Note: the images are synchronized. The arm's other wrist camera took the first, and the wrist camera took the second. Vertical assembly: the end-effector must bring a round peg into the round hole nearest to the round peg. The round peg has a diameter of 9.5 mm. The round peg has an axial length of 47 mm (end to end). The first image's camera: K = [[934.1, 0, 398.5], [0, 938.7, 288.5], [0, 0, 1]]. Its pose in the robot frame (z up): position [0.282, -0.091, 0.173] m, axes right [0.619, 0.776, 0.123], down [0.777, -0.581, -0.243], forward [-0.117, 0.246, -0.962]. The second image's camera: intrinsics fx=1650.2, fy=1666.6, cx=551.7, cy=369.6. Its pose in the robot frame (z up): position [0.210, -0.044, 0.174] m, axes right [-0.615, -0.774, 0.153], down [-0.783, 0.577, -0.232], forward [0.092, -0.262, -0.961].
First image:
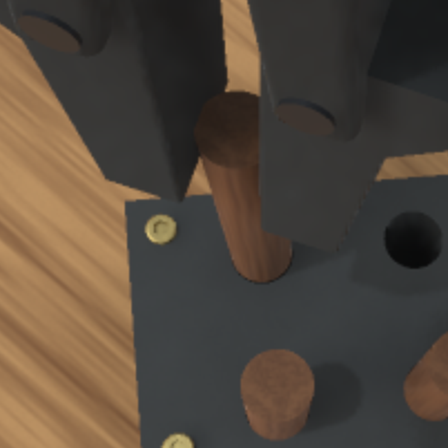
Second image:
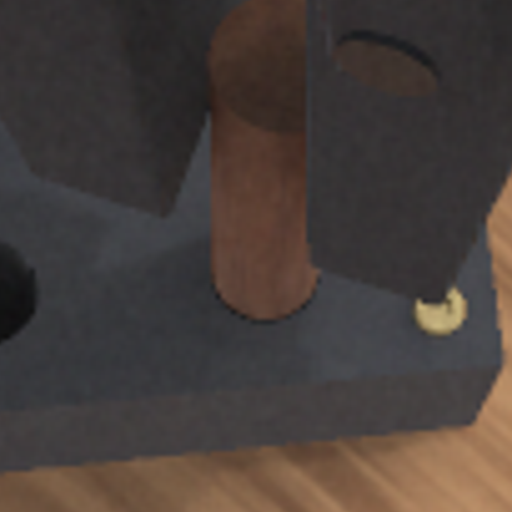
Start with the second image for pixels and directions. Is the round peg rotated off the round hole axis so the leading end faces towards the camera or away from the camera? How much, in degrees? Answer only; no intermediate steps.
1.0° away
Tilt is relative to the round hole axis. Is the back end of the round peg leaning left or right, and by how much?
Right, 2.3°
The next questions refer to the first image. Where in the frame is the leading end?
(261, 253)
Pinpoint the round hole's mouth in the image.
(262, 253)
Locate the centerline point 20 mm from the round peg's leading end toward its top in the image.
(253, 210)
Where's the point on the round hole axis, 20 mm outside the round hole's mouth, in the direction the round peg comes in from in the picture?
(259, 213)
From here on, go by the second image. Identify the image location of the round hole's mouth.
(264, 269)
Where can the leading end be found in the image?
(265, 268)
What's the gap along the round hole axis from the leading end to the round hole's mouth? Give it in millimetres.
0.4 mm
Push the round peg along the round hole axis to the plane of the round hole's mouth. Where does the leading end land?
(265, 269)
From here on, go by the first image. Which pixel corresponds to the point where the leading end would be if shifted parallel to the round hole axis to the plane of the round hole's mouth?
(261, 253)
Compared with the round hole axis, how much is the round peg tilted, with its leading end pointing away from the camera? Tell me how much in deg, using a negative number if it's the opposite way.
-1.0
